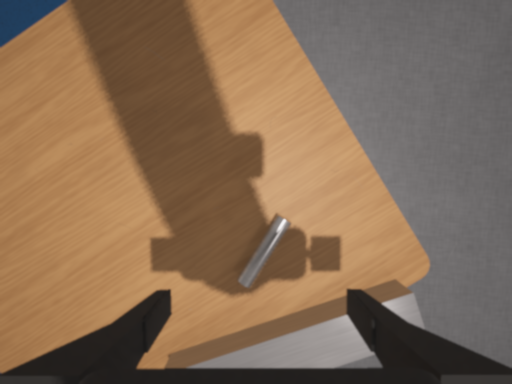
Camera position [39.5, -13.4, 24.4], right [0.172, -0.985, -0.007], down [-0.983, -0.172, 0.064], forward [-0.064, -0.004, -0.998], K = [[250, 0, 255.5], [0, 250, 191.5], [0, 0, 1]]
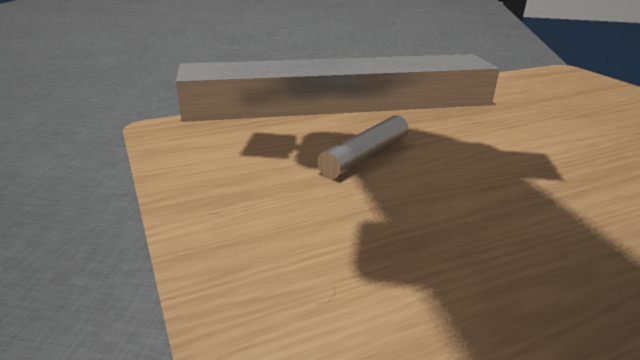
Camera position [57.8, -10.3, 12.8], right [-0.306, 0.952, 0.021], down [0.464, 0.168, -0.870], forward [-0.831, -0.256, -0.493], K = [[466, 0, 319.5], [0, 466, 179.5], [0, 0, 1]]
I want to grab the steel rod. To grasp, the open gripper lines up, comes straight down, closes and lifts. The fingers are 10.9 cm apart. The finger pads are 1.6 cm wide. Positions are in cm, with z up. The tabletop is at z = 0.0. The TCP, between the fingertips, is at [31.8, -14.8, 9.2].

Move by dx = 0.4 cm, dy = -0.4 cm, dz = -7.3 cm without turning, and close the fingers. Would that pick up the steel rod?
No
